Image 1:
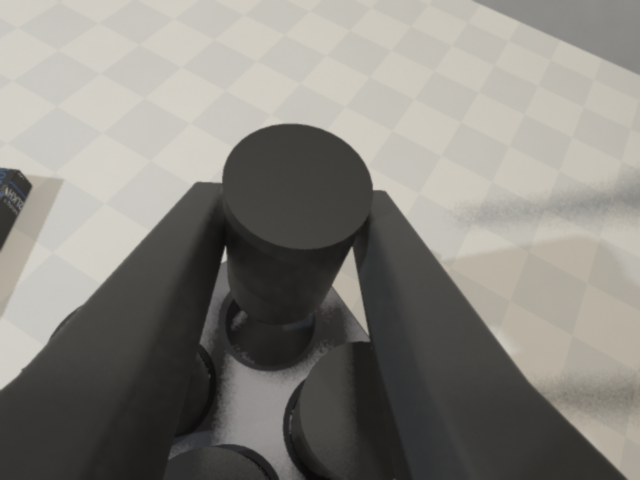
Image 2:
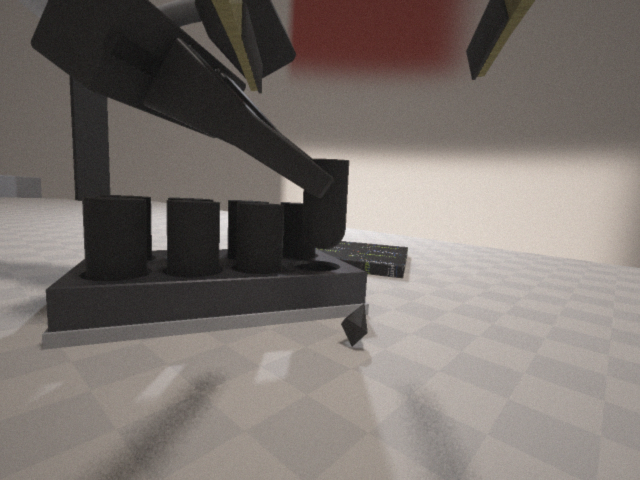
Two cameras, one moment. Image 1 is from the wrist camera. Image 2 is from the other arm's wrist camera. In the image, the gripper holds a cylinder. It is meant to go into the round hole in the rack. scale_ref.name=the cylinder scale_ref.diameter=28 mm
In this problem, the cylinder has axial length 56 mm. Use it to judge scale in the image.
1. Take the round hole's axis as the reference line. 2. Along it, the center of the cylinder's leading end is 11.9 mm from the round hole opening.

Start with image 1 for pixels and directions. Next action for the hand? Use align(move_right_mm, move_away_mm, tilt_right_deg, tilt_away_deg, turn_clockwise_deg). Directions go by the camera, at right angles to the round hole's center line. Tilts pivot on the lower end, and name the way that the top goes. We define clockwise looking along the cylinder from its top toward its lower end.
align(-1.4, -4.7, -4, 0, 0)
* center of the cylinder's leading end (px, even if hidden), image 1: (276, 291)
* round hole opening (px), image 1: (271, 318)
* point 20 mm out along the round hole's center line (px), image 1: (271, 296)
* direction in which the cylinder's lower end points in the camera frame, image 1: [-0.18, 0.46, 0.87]
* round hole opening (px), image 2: (315, 265)
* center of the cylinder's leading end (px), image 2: (323, 248)
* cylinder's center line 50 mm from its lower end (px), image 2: (326, 170)
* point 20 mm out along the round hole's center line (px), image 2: (317, 235)
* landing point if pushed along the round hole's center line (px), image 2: (322, 266)
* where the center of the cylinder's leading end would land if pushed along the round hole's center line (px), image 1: (275, 304)
